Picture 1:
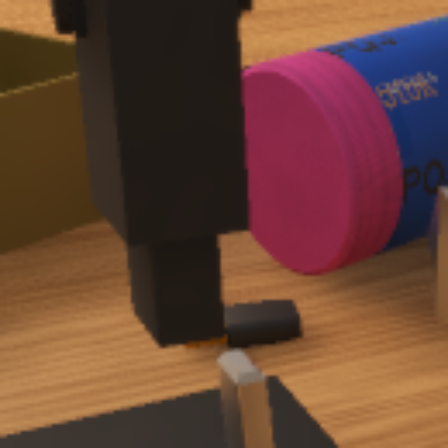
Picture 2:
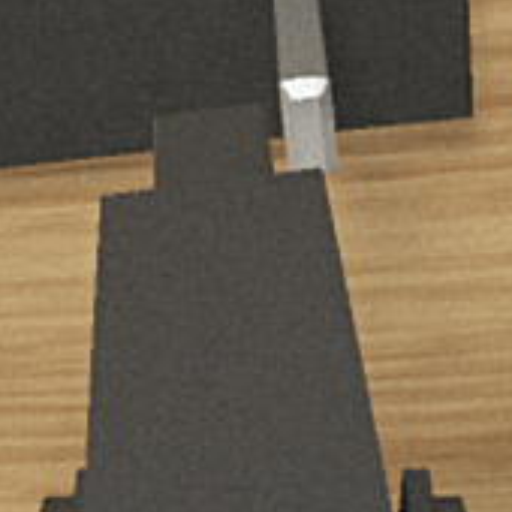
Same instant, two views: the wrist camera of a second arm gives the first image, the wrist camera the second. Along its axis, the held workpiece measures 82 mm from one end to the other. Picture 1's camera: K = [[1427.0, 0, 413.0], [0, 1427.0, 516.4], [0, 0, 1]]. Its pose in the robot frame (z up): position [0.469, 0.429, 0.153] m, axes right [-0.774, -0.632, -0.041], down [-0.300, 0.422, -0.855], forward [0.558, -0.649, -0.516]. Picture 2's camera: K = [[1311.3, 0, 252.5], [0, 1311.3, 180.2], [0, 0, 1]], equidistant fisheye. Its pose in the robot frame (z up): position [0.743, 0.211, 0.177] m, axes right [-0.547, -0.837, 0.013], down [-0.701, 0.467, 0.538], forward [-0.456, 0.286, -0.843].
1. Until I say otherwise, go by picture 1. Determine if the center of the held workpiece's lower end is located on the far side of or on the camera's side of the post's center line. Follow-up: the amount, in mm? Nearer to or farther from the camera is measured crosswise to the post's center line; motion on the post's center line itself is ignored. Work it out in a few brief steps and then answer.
Picture 1: leading end at (178, 324), post at (240, 361)
Picture 2: leading end at (219, 185), post at (310, 135)
Let g be the gap along the axis, d the offset away from picture 1's camera, and s the offset to the right in picture 1
s ≈ -11.3 mm
In picture 1 it looks 8.4 mm out along the axis: 0.91 g + 0.41 d + 0.01 s = 8.4
In picture 2 it looks 4.9 mm out along the axis: 0.51 g - 0.83 d + 0.21 s = 4.9
Solving: g = 10.4 mm, d = -2.4 mm
So: 2.4 mm to the camera's side
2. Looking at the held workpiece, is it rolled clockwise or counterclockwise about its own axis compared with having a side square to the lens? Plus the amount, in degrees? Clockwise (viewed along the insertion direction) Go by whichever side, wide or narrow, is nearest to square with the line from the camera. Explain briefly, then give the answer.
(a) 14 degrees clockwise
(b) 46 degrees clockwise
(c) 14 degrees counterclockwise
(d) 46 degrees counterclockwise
Across its leading end, its midline runs from (145, 329) to (210, 319)
Square to the camera, that would run from (144, 326) to (211, 322)
So it's rolled about 14° counterclockwise
So: c
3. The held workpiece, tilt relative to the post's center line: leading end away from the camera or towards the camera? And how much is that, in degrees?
1 degree towards
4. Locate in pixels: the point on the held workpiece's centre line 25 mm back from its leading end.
(167, 199)
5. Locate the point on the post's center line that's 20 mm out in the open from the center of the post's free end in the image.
(229, 267)
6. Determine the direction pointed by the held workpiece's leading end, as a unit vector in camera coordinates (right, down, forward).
[0.00, 0.87, 0.49]
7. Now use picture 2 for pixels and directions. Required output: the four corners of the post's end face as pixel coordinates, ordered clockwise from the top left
(289, 95), (321, 92), (329, 173), (299, 177)
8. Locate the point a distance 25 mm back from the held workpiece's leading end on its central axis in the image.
(229, 310)
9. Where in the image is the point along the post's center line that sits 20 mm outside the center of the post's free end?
(318, 224)
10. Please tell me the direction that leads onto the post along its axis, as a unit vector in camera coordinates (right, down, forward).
[-0.01, -0.54, 0.84]
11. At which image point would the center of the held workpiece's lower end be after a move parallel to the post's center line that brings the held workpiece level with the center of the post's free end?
(220, 141)
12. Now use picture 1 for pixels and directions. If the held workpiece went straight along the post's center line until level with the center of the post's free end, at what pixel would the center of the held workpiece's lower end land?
(184, 372)
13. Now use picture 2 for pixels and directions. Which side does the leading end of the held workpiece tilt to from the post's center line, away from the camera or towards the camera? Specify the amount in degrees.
0 degrees
